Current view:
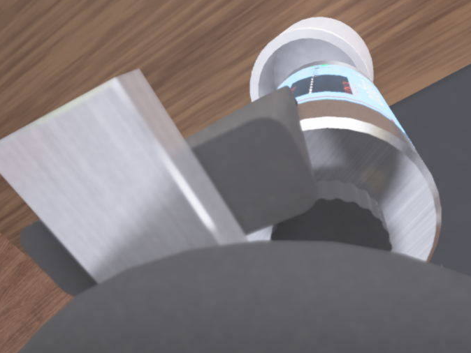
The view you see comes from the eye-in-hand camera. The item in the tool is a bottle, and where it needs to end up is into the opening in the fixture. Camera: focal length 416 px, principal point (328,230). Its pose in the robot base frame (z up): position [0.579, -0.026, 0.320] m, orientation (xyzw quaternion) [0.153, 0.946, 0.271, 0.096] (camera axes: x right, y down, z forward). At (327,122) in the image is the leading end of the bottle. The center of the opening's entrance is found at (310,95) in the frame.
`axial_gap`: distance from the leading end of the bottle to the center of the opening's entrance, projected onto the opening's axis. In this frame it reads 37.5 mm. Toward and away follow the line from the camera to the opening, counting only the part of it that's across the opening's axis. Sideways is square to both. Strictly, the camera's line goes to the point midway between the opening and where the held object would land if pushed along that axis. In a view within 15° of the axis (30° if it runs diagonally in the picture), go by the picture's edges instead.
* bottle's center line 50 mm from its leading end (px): (327,149)
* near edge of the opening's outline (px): (330,43)
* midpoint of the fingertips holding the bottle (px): (325,199)
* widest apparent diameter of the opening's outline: 110 px
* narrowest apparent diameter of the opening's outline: 104 px
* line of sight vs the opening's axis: 17 degrees
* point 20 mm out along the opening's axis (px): (306,105)
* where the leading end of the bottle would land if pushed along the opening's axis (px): (333,103)

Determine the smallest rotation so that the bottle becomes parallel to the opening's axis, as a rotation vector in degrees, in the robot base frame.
[-2, 7, 0]

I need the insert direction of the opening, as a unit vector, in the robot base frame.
[0.00, 0.00, -1.00]

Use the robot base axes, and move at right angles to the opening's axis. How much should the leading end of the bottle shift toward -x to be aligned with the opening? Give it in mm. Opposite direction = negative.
-12.0

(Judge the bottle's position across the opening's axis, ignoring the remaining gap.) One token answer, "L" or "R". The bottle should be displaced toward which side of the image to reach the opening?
L

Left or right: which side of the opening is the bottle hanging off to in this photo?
right

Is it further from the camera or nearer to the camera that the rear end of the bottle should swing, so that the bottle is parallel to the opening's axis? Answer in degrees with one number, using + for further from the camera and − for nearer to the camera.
6

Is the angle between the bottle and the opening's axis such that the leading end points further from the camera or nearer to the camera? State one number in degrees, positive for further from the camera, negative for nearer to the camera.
6

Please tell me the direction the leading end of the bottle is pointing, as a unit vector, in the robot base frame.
[0.13, 0.04, -0.99]
